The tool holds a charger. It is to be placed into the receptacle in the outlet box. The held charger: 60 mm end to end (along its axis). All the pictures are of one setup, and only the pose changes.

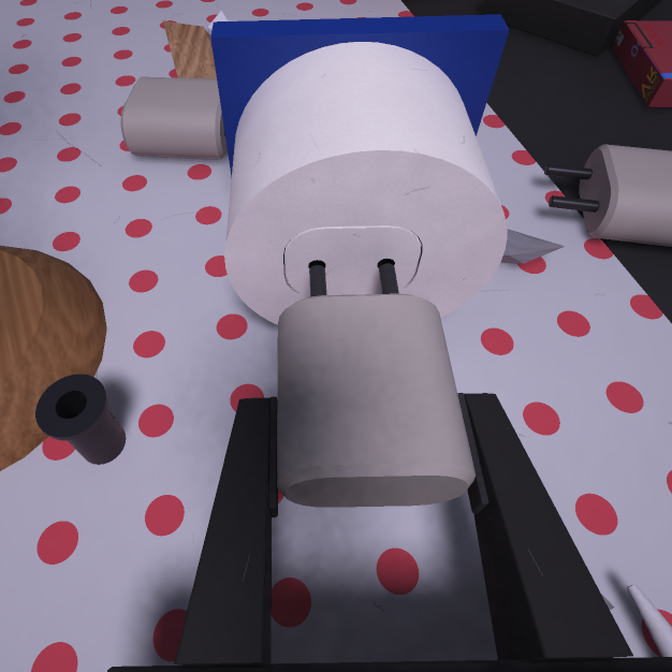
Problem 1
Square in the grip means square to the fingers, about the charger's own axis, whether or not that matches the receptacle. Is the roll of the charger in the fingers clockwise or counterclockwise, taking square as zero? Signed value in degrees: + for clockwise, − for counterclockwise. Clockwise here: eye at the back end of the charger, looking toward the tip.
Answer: 0
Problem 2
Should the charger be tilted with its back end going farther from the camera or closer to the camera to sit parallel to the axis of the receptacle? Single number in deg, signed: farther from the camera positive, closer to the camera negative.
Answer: 0
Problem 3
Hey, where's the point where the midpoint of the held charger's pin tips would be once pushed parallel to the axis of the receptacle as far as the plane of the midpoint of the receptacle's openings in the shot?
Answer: [351, 265]
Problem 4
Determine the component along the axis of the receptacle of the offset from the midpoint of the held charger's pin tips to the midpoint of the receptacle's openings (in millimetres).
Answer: 1.1

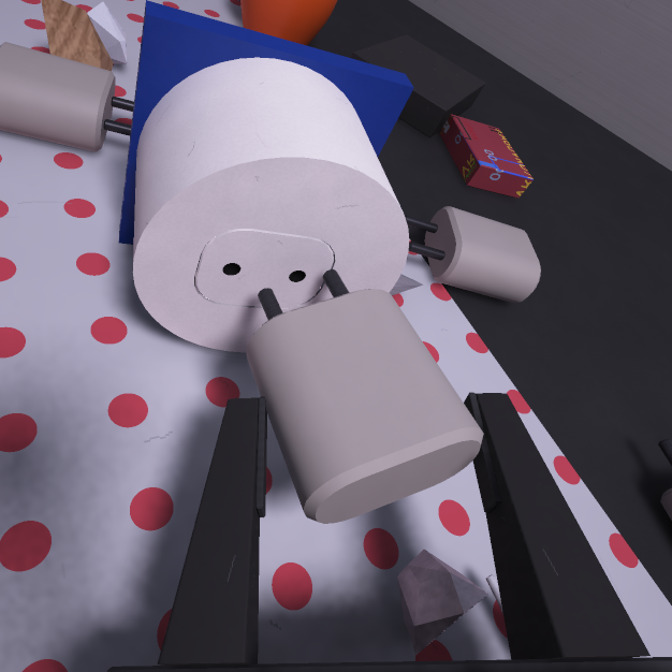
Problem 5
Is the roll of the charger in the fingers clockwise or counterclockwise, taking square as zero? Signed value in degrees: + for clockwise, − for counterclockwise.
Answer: -1
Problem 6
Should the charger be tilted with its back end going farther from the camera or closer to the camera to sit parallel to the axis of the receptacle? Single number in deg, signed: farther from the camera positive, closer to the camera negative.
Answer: 1
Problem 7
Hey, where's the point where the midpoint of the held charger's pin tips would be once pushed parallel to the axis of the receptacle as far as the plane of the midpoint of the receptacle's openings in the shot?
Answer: [295, 275]
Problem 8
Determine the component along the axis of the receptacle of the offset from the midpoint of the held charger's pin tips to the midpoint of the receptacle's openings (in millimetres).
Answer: 3.1

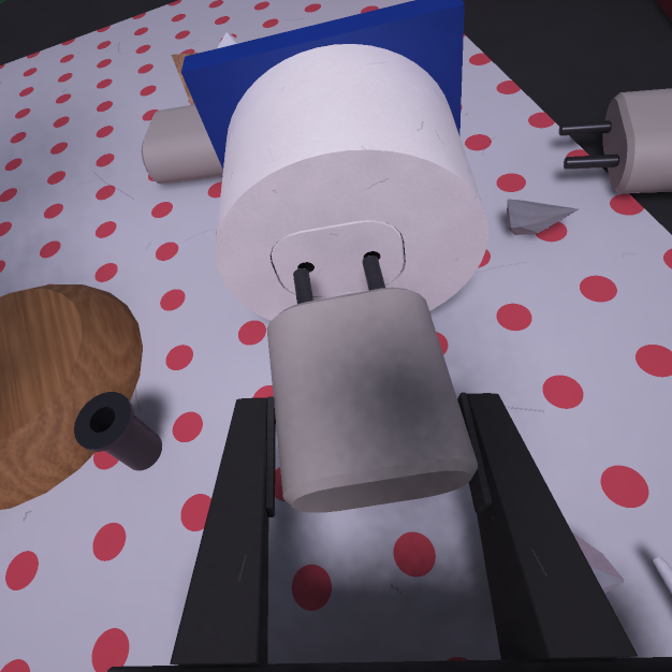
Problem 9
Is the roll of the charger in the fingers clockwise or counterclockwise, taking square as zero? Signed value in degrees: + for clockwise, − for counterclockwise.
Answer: -8
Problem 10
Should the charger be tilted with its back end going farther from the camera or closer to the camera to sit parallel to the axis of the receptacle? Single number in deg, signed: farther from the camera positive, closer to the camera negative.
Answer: -3
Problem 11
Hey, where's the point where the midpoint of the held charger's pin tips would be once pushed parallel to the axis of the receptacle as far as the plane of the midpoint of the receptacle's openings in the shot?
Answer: [333, 251]
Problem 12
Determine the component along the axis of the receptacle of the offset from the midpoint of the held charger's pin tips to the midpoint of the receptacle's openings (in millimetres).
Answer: 5.2

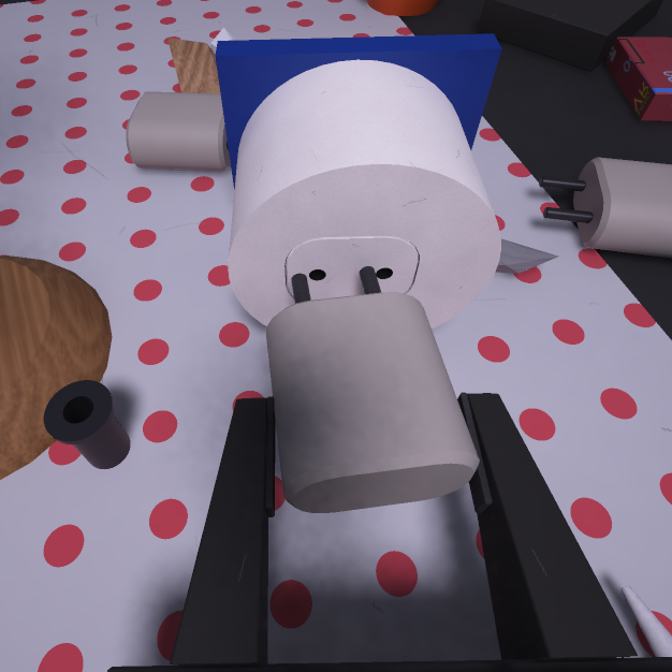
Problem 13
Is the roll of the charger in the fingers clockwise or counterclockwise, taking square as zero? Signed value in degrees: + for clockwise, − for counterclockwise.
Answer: 0
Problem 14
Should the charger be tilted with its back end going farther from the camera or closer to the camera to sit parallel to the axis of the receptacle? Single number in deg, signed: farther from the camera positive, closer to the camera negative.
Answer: 1
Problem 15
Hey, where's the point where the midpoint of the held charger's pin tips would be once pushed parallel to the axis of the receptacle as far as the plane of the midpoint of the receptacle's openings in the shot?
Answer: [332, 268]
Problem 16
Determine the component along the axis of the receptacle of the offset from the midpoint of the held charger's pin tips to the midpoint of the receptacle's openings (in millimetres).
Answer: 2.2

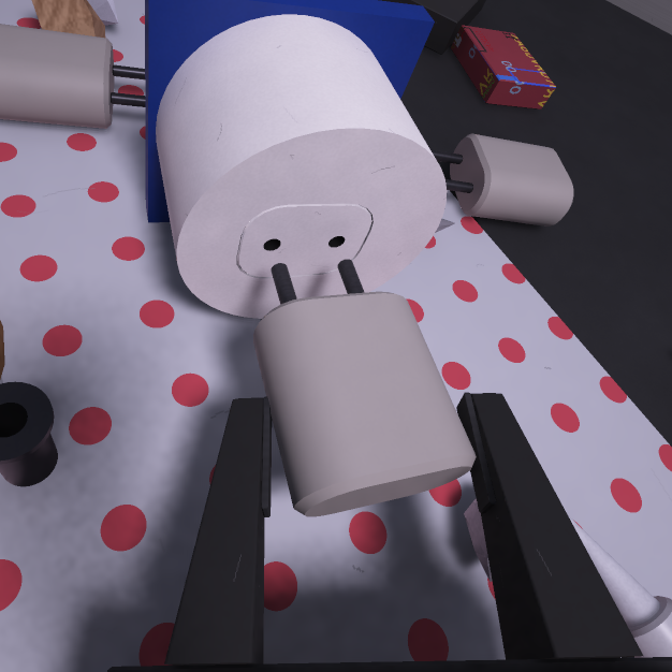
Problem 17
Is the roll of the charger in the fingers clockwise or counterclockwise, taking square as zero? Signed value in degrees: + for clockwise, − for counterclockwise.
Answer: 15
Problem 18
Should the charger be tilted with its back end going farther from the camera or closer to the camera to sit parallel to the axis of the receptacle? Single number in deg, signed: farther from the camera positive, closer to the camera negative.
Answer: 0
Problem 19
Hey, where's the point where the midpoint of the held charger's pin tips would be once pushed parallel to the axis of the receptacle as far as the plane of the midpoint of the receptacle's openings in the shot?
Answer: [304, 243]
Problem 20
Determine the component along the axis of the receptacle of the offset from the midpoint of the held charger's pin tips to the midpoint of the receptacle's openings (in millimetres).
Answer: 7.4

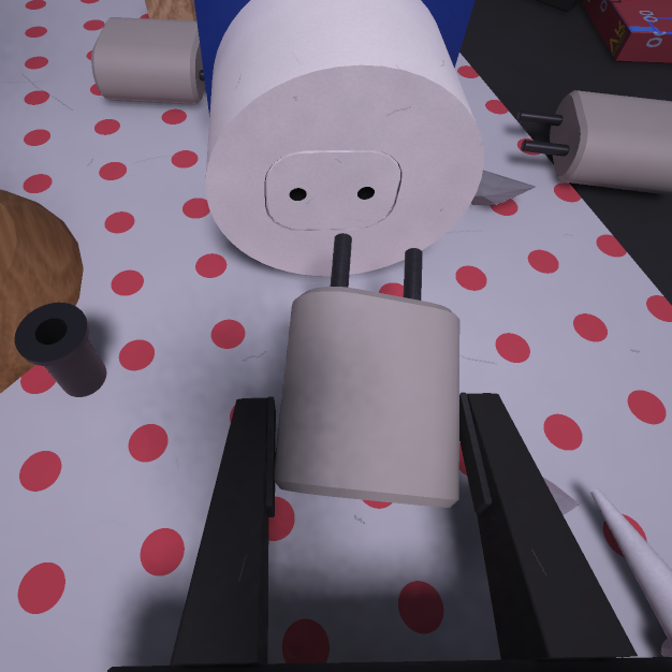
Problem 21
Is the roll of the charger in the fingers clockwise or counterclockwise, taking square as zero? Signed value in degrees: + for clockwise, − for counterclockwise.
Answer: 15
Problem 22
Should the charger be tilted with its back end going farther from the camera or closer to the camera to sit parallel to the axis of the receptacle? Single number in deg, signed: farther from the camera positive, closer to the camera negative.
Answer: -14
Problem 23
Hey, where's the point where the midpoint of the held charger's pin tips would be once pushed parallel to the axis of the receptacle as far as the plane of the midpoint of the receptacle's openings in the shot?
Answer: [368, 185]
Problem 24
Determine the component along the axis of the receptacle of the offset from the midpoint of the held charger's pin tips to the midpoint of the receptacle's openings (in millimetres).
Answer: 20.8

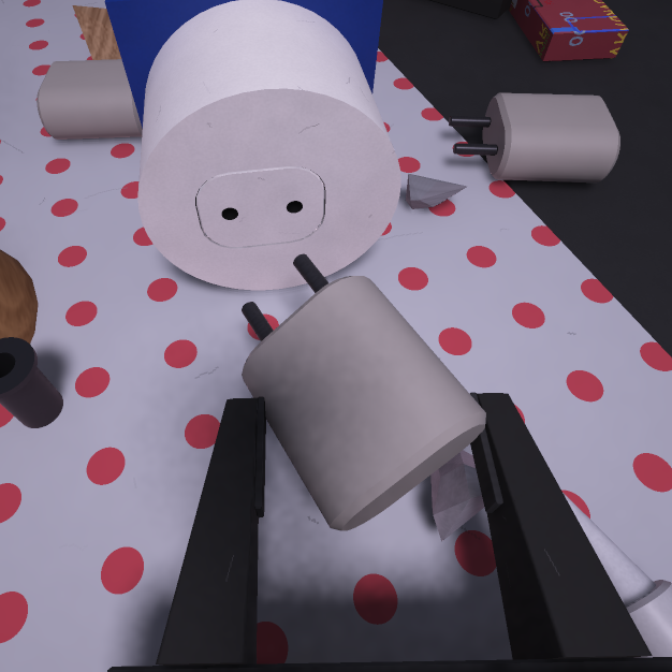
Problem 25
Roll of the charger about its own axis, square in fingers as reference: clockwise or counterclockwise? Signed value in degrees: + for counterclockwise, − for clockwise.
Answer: 30
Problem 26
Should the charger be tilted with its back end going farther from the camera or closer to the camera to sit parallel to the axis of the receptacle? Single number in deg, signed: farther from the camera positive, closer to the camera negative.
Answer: -2
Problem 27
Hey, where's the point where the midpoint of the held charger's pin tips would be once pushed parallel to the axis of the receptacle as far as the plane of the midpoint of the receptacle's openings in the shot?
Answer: [263, 217]
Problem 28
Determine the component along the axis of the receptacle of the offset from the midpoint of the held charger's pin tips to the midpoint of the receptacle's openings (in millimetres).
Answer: 25.2

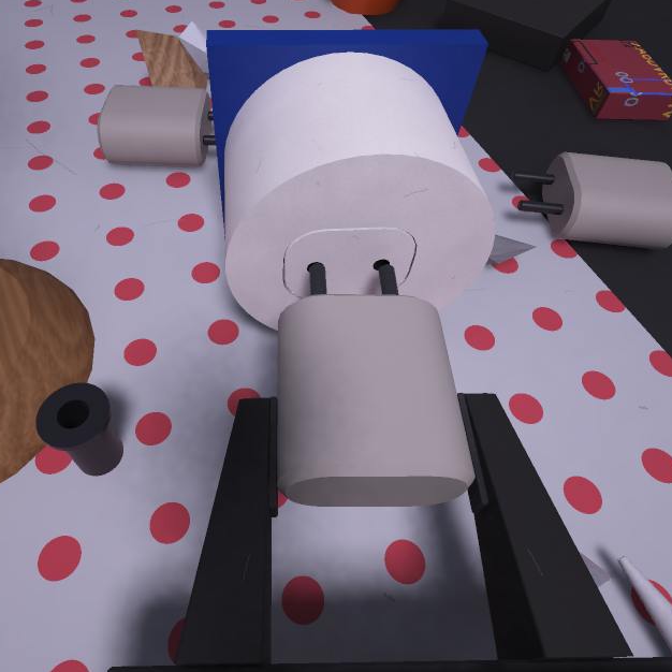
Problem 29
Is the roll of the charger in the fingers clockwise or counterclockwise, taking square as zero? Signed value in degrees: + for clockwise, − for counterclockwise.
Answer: 3
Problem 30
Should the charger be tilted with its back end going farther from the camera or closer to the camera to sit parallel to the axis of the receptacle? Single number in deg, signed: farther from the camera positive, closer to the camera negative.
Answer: 0
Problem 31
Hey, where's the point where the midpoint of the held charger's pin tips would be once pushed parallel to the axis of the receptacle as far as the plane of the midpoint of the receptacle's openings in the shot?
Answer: [349, 258]
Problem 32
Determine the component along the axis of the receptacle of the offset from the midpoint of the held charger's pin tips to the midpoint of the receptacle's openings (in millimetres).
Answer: 3.8
